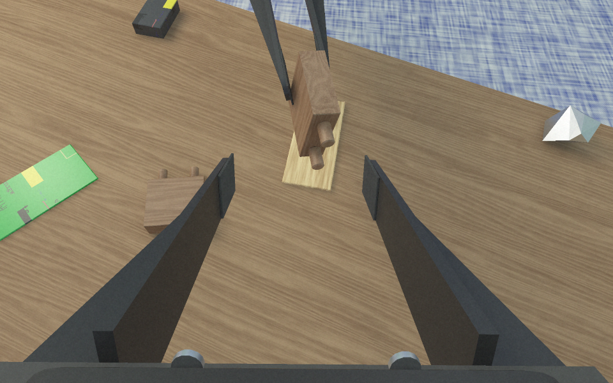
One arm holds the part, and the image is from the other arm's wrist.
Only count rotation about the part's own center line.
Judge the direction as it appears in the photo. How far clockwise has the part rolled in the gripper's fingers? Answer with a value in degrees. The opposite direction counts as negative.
18

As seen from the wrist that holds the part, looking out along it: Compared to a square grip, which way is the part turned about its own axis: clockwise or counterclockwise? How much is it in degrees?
counterclockwise, 18 deg

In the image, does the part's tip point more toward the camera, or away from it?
toward

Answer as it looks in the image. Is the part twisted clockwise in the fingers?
yes
